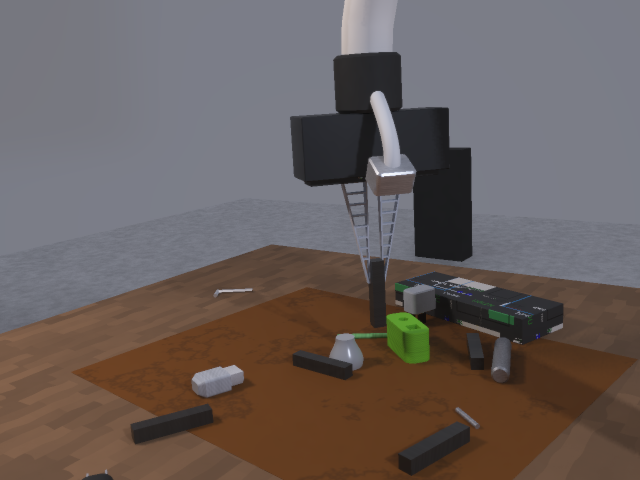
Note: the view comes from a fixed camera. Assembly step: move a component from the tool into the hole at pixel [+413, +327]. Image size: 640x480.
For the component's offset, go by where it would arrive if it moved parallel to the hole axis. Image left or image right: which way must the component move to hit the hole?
Image right
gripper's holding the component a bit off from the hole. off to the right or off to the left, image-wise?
to the left
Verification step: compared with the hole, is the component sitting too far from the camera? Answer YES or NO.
NO
